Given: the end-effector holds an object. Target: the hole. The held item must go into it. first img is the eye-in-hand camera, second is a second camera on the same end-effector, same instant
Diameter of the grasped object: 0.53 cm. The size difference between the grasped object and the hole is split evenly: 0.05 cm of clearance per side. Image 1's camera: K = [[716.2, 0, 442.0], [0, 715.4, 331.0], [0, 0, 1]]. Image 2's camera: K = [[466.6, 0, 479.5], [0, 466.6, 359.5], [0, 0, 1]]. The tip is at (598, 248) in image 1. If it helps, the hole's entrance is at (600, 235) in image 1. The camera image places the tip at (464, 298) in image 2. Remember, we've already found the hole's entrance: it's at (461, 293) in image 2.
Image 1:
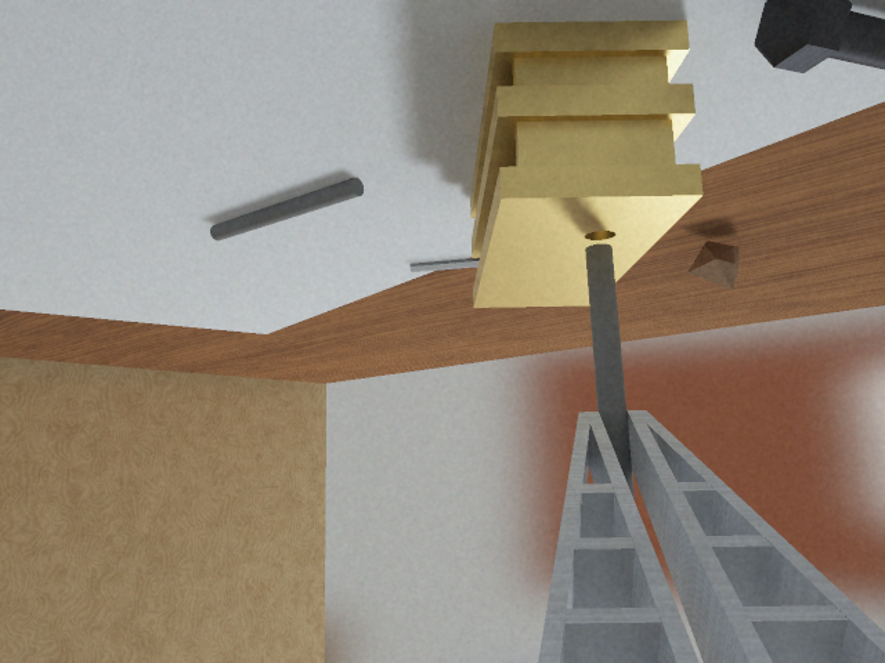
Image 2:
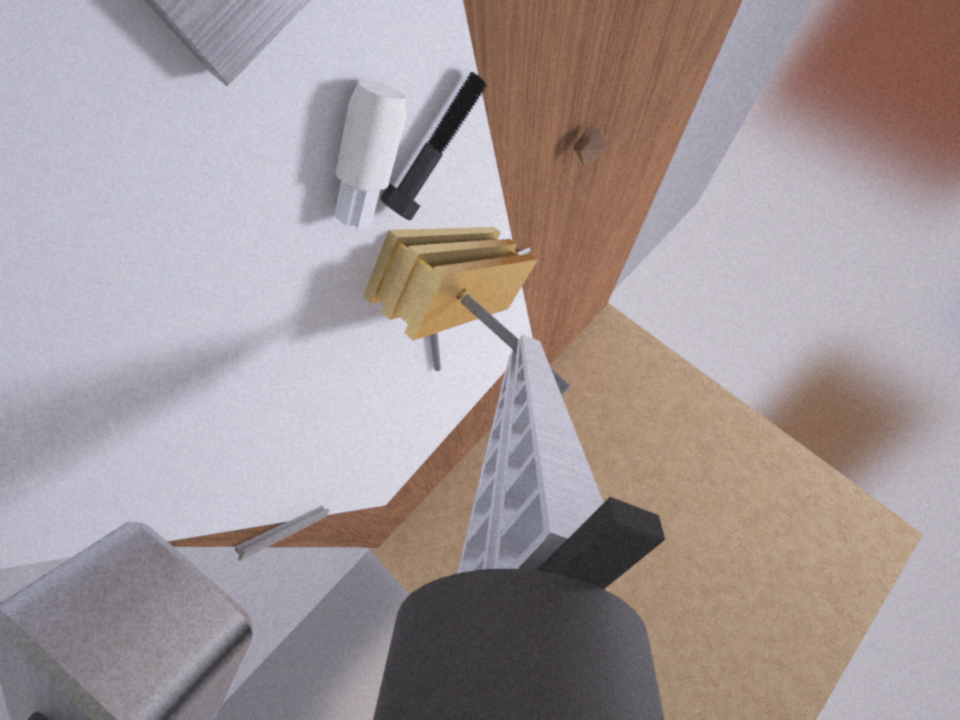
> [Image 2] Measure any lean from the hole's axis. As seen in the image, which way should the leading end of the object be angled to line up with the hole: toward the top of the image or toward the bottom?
bottom
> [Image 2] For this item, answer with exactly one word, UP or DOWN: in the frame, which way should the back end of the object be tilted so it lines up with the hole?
UP
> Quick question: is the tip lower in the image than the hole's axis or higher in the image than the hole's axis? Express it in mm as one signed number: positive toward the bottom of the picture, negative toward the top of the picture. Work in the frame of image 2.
0.6
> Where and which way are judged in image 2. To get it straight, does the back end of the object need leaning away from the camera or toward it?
Away from the camera
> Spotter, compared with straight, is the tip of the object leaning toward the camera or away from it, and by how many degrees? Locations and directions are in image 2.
Away from the camera, 4°
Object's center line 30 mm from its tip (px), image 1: (611, 396)
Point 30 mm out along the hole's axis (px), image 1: (609, 384)
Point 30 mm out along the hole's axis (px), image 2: (510, 334)
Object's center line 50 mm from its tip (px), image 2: (545, 371)
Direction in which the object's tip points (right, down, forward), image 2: [-0.68, -0.65, 0.35]
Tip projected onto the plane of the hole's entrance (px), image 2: (460, 295)
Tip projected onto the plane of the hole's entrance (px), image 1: (597, 235)
